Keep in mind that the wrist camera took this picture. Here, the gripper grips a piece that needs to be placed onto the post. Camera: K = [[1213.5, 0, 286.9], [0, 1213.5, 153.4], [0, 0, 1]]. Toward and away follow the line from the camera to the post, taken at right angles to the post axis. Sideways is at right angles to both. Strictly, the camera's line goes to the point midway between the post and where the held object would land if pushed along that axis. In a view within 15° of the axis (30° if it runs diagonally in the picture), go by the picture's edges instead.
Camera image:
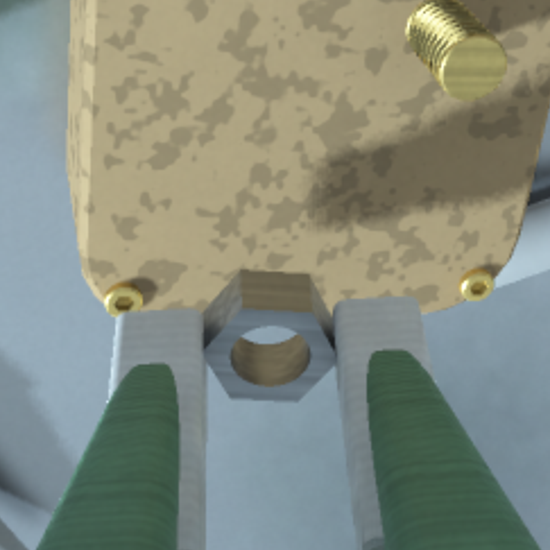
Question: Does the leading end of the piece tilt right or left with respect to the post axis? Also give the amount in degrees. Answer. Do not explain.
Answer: Right, 11 deg
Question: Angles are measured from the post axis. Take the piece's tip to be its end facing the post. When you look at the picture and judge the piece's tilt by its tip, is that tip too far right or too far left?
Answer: The tip is too far right.
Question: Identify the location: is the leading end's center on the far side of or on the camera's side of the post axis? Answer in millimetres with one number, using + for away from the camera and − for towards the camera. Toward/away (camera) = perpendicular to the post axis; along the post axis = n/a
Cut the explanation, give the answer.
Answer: +12.2
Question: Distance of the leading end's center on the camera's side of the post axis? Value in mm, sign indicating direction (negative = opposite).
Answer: -12.2
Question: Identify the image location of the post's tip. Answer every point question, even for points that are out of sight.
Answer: (474, 69)
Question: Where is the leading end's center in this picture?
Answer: (268, 315)
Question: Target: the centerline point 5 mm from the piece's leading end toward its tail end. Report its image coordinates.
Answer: (269, 345)
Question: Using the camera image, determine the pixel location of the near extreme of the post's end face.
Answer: (461, 41)
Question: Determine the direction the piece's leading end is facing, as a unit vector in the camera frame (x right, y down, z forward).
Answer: [-0.05, -0.55, 0.84]
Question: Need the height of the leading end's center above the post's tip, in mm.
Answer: 4.2 mm
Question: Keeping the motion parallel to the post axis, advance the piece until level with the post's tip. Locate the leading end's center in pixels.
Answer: (260, 293)
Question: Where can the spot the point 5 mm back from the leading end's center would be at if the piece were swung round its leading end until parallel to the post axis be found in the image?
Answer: (278, 342)
